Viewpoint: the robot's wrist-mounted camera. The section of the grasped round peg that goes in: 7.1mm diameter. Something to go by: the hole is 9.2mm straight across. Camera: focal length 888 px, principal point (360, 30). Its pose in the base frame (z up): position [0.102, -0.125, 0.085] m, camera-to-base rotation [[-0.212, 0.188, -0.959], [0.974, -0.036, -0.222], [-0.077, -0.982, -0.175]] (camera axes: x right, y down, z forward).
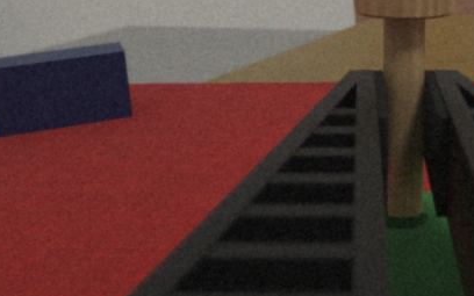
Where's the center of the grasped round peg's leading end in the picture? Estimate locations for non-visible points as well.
(402, 209)

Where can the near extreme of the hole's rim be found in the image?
(404, 229)

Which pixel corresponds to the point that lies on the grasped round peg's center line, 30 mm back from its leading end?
(404, 43)

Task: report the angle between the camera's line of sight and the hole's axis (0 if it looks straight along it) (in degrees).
68°

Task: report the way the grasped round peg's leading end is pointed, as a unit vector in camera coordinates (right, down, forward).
[0.00, 0.98, 0.18]

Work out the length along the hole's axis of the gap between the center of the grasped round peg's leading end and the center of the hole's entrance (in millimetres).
3.3 mm

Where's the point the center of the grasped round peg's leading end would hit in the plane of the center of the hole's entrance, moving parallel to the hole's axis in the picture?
(404, 227)

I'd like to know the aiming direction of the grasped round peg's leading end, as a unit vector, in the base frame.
[0.01, -0.08, -1.00]

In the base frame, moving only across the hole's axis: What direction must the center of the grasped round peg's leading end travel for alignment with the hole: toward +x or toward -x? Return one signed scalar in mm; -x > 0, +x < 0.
3.7

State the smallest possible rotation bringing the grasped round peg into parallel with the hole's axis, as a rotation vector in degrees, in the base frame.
[4, 1, 0]

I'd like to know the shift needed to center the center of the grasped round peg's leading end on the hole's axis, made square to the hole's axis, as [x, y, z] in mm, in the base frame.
[-3.7, -0.7, 0.0]

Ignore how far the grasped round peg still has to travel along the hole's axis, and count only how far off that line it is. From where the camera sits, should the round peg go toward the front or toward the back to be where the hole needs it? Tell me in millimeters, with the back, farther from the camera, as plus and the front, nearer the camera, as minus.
+3.7 mm

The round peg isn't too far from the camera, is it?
No, it isn't.

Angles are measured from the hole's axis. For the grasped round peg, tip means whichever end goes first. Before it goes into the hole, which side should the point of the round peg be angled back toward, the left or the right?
It should be angled back toward the right.

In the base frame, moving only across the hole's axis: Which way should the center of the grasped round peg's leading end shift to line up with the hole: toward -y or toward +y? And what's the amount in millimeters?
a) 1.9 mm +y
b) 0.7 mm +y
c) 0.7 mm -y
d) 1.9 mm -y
c
